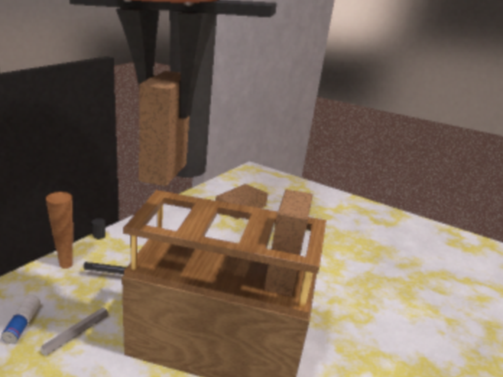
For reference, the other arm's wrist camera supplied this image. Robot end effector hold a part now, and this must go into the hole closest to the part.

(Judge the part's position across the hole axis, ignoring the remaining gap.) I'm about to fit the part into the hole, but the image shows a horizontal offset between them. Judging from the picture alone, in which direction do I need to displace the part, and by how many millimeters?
Right, 5 mm.
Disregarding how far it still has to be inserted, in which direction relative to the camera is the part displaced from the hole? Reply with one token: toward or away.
toward
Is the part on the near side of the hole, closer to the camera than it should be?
Yes
